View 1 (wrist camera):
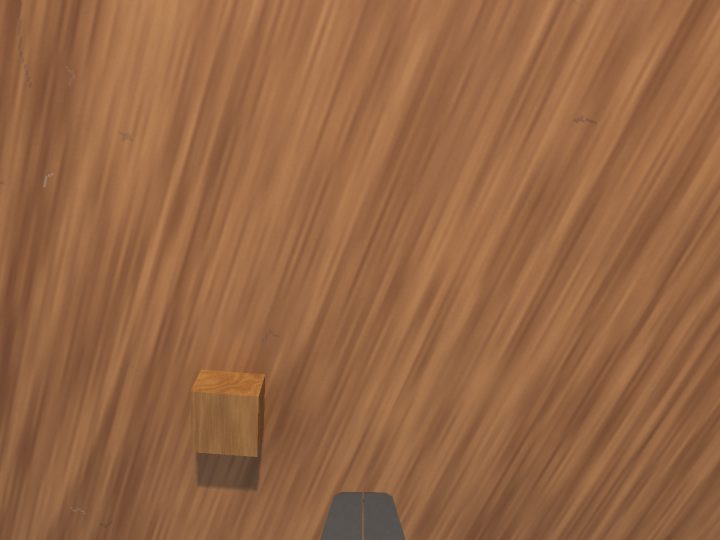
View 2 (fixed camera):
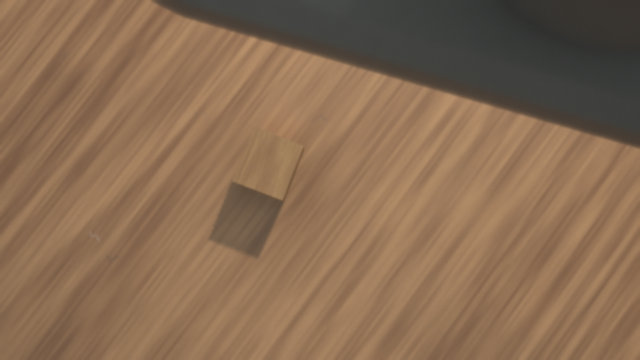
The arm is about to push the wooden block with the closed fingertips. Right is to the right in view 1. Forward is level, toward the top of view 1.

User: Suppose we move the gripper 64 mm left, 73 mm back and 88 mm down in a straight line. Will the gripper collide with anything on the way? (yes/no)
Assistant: no
